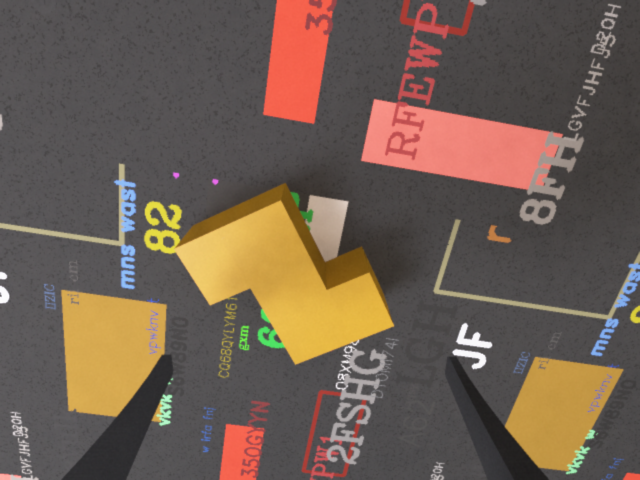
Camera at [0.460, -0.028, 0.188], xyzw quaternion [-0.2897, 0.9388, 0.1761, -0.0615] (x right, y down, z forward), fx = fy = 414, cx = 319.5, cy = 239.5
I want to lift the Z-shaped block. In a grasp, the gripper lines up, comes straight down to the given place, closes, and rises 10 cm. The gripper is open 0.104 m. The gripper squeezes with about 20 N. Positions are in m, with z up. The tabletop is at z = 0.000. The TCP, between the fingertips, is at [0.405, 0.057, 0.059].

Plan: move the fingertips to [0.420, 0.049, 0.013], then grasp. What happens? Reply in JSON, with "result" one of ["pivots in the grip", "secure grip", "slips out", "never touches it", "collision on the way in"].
{"result": "secure grip"}

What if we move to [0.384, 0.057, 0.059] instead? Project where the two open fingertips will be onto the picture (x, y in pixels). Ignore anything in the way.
[220, 387] and [486, 388]
